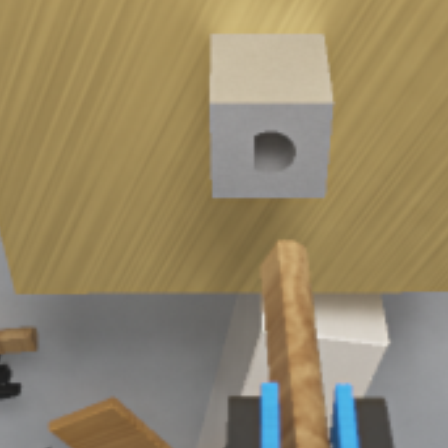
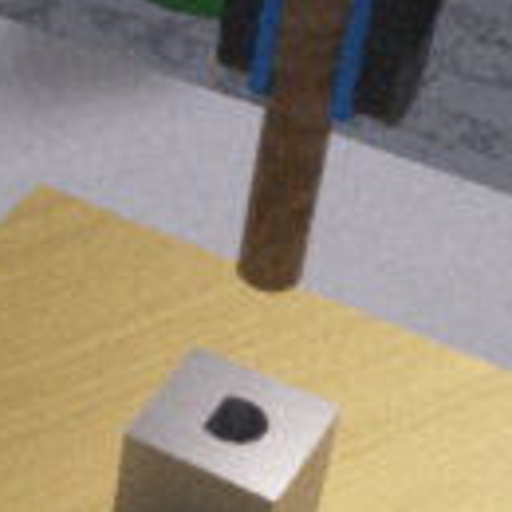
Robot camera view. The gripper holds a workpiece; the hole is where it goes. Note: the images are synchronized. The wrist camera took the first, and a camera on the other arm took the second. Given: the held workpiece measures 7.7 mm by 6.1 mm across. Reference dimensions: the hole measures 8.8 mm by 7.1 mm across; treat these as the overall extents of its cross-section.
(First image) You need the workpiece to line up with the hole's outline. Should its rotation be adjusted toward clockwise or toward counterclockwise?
It should be adjusted toward counterclockwise.
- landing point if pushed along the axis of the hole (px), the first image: (276, 157)
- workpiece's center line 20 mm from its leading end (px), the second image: (293, 141)
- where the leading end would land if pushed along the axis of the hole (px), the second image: (238, 427)
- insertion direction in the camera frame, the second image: [-0.05, 0.82, 0.57]
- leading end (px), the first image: (282, 256)
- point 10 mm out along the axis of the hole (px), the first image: (272, 190)
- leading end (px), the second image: (268, 269)
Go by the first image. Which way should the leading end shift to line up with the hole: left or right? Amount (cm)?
0.1 cm left
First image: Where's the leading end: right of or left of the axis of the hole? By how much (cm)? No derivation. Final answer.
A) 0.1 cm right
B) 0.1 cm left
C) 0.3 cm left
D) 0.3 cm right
A
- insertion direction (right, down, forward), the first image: [-0.03, -0.72, 0.70]
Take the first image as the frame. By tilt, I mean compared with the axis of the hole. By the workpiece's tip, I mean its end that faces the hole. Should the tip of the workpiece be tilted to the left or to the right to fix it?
The tip should be tilted to the right.
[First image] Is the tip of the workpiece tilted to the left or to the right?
The tip is tilted to the left.
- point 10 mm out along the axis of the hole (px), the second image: (245, 357)
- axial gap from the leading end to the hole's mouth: 2.5 cm
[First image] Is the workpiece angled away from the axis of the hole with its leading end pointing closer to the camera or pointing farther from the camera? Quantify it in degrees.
7° closer
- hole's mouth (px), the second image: (233, 419)
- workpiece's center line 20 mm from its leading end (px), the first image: (292, 368)
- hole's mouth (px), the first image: (270, 152)
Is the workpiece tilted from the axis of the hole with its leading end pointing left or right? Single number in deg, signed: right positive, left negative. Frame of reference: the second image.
0
